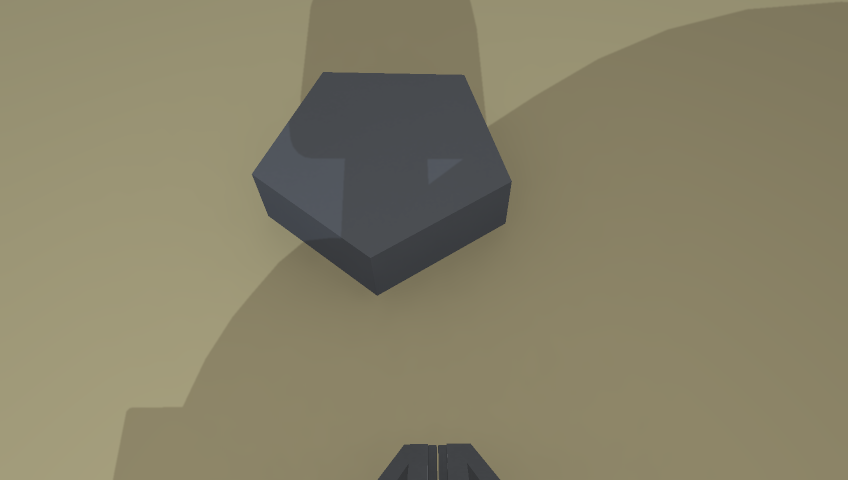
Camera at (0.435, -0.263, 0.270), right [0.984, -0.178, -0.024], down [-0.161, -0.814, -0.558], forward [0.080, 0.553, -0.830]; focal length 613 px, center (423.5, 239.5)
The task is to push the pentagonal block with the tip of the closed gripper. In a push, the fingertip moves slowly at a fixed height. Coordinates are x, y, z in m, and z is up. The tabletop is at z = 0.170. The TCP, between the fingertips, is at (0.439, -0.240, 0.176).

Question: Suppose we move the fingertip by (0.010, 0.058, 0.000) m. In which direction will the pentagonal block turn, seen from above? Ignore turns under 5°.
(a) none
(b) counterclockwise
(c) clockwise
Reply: b

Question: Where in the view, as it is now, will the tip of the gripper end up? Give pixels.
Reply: (430, 161)

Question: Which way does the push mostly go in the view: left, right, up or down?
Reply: up

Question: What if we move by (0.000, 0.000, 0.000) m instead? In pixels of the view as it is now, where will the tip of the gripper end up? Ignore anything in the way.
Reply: (437, 461)

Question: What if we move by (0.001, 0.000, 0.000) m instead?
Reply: (445, 459)
